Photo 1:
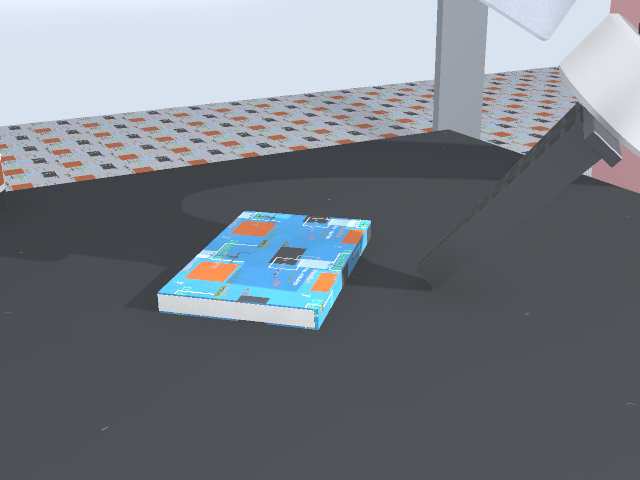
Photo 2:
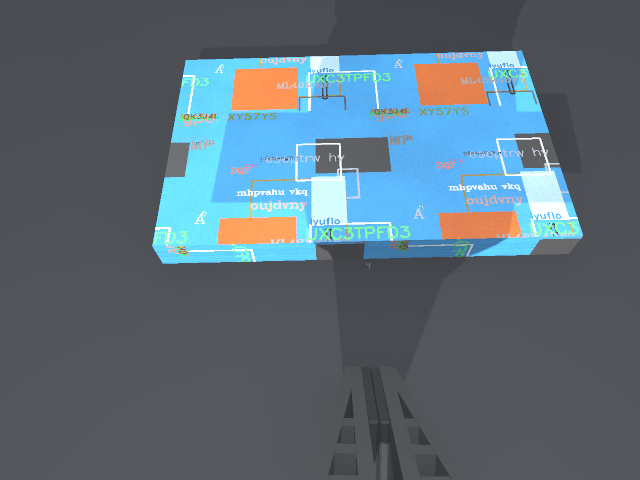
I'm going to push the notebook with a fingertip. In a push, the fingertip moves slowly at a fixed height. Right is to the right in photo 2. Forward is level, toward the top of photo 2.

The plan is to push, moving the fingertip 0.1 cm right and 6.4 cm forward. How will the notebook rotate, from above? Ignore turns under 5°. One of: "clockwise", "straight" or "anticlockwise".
straight
